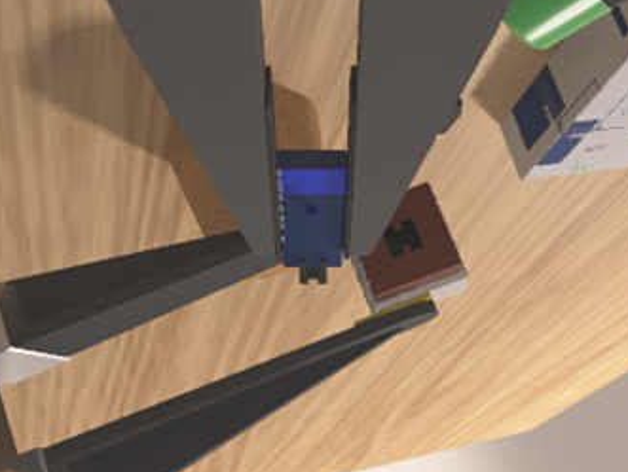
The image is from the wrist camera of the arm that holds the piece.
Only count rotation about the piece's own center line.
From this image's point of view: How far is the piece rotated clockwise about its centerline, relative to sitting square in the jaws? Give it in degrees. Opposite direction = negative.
0
